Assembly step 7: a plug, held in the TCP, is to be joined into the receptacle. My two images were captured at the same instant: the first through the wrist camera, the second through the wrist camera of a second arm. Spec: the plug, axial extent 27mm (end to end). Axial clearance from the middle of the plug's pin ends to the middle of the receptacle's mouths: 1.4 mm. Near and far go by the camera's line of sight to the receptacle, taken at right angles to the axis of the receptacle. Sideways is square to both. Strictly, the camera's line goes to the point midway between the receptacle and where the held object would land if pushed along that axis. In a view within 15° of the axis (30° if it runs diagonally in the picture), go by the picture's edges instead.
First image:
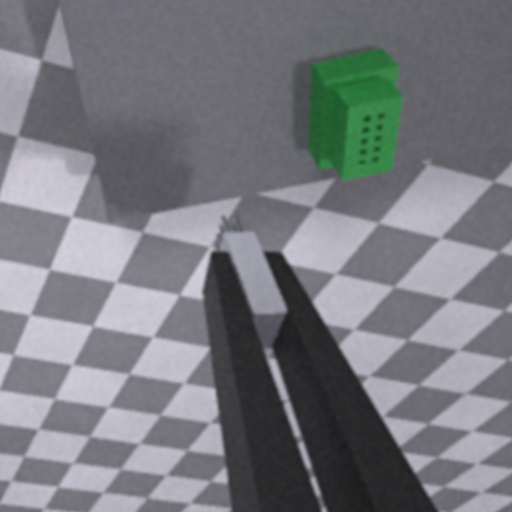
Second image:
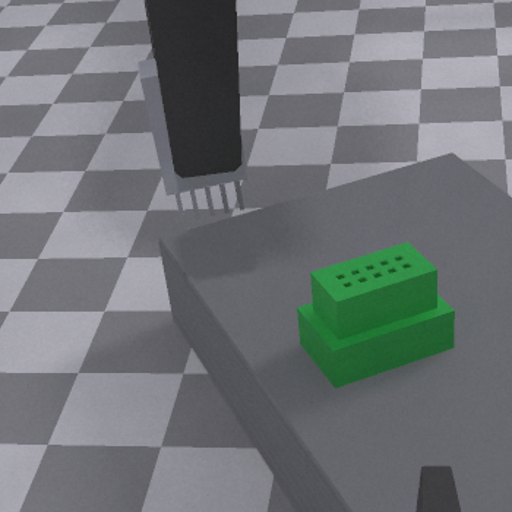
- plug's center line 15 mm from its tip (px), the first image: x=243, y=287
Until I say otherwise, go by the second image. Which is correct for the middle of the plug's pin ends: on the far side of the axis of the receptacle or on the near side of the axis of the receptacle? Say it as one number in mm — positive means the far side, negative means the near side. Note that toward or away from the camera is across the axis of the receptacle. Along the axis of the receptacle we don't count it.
21.5
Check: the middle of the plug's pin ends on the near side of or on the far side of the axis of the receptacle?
far side
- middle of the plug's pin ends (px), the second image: x=211, y=211
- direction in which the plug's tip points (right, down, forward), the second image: [0.14, 0.72, 0.68]
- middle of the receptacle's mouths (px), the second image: x=373, y=270
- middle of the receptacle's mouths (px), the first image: x=371, y=140
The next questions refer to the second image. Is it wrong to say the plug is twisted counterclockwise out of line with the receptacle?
Yes
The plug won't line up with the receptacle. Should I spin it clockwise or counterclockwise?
Spin it 13° counterclockwise.
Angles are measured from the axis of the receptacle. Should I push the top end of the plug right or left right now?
Right
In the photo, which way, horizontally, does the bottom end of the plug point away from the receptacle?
Right
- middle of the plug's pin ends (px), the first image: x=224, y=234
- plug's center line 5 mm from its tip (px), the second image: x=206, y=185
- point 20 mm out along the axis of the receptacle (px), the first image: x=419, y=206
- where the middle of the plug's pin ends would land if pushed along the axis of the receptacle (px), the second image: x=212, y=218
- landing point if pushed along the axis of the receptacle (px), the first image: x=222, y=230
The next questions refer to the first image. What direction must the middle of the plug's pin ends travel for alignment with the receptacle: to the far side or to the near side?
near side
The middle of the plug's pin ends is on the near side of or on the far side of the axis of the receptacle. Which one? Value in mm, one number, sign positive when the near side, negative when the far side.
-4.8
